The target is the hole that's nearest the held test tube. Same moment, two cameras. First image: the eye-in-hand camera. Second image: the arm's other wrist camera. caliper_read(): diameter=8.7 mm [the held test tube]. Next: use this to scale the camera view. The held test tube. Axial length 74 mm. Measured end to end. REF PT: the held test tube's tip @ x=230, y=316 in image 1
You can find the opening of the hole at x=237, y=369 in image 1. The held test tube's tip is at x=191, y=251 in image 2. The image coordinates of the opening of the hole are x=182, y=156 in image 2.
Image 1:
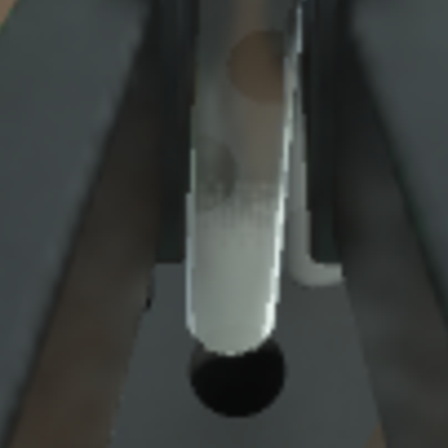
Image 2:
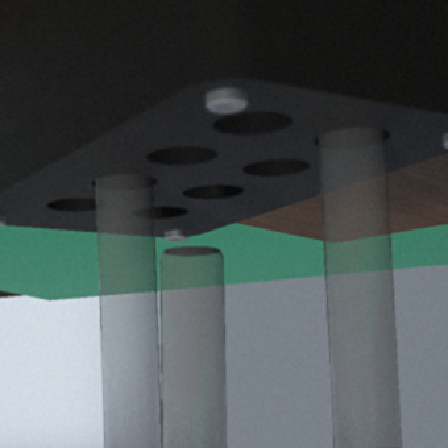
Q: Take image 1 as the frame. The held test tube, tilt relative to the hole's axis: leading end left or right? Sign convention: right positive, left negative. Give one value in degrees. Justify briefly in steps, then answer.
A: Leading end at x=230, y=316
30 mm back along its center line: x=239, y=149
If it were straight, that would be at x=230, y=149
The difference has a component of 8.1 px right
At about 11.45 px/mm, that's 8.1 / 11.45 = 0.7 mm
Its back end leans asin(0.7 / 30) = 1° that way, so its leading end points left
Answer: -1
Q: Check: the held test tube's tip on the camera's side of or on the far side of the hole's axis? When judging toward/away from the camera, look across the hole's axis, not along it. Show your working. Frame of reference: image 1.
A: Image 1: leading end at x=230, y=316, hole at x=237, y=369
Image 2: leading end at x=191, y=251, hole at x=182, y=156
Let g be the gap along the axis, d the offset away from image 1's camera, and s the offset to the right in image 1
s ≈ -0.8 mm
In image 1 it looks 4.8 mm out along the axis: 0.44 g + 0.9 d = 4.8
In image 2 it looks 12.7 mm out along the axis: 0.97 g + 0.26 d = 12.7
Solving: g = 13.4 mm, d = -1.2 mm
Answer: Camera's side
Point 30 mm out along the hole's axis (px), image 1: x=239, y=217
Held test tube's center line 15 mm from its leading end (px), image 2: x=193, y=361
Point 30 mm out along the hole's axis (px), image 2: x=190, y=374
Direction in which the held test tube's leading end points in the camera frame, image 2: [-0.01, -1.00, 0.07]
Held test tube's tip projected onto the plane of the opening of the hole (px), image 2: x=188, y=153
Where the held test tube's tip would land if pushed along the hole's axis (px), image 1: x=229, y=380
